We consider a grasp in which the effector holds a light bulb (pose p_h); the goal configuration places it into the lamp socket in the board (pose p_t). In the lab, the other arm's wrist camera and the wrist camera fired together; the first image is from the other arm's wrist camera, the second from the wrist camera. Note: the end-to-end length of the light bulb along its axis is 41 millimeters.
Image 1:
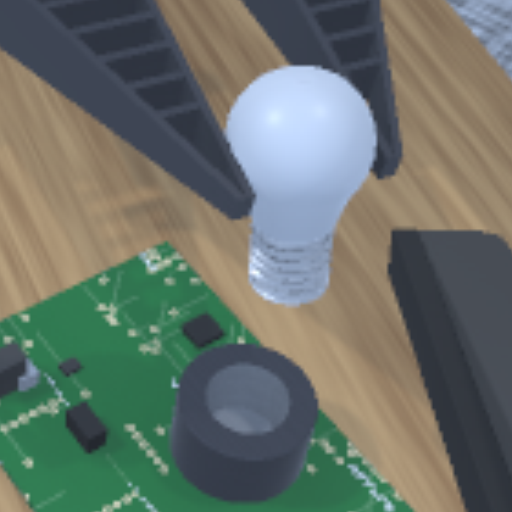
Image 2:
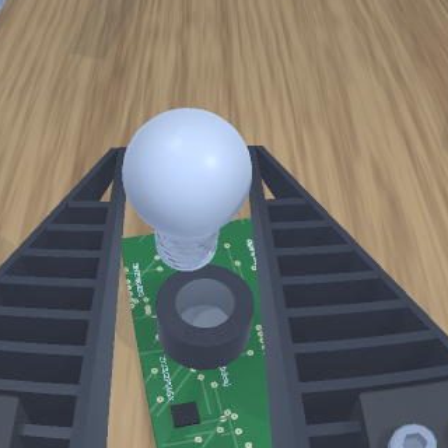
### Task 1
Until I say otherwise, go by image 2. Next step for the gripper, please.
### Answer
Swing the light bulb's upper end 10° away from the camera, pivoting on its leading end. Move the light bulb 4.7 mm right and 2.6 mm away from the camera. Then guide it straight in.
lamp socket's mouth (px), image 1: [247, 398]
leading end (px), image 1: [288, 280]
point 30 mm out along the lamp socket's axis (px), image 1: [271, 294]
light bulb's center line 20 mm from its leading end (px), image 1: [296, 187]
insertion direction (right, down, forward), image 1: [-0.07, 0.68, 0.73]
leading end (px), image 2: [186, 244]
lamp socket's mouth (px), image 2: [205, 302]
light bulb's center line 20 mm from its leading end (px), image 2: [186, 198]
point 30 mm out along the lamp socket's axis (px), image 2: [207, 233]
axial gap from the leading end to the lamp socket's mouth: 29.0 mm
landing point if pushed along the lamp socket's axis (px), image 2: [186, 310]
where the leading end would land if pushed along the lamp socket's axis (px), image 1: [264, 380]
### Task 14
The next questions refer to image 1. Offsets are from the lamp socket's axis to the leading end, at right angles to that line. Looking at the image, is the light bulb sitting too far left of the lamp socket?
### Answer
No
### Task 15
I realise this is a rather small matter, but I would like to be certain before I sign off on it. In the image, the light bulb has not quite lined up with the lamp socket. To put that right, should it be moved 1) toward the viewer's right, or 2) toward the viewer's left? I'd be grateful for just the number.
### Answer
2
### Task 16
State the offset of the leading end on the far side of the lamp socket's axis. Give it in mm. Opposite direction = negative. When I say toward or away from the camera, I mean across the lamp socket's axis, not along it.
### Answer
4.9
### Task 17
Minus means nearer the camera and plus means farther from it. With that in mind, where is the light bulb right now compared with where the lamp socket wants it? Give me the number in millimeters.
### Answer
+4.9 mm
